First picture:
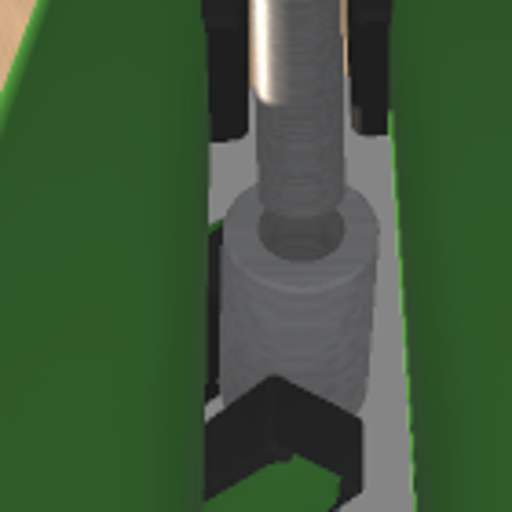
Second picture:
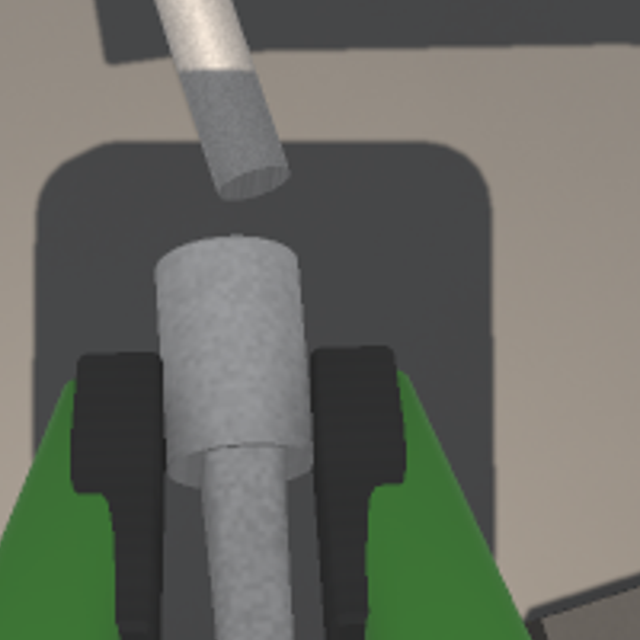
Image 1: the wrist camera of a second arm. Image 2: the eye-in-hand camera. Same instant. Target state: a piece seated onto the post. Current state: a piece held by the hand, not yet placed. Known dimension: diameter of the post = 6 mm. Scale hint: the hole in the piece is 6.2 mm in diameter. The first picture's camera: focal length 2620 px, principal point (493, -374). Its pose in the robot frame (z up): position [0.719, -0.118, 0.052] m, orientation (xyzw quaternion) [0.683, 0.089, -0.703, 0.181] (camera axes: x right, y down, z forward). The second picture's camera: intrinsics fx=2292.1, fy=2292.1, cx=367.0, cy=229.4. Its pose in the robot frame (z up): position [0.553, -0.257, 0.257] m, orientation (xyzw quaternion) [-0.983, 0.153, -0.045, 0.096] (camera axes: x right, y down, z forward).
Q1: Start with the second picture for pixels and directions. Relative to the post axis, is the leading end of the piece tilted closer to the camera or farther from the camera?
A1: farther
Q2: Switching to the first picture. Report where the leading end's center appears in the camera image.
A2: (301, 228)
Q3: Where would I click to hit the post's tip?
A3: (301, 192)
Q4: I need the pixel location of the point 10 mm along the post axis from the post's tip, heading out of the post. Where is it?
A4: (304, 313)
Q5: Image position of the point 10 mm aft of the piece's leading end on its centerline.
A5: (296, 321)
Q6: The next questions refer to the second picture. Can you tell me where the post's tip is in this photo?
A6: (254, 183)
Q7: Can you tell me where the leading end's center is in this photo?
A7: (226, 262)
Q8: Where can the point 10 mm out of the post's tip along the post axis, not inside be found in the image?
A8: (292, 298)
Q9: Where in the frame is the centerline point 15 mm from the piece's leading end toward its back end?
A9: (240, 445)
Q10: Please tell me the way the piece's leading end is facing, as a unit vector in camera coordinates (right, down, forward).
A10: [-0.09, -0.91, 0.39]
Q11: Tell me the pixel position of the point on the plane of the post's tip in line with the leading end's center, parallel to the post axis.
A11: (204, 196)
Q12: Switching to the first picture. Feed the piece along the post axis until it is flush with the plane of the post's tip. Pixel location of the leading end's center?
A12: (299, 159)
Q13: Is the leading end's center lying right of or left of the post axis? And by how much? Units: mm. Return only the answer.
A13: 0 mm
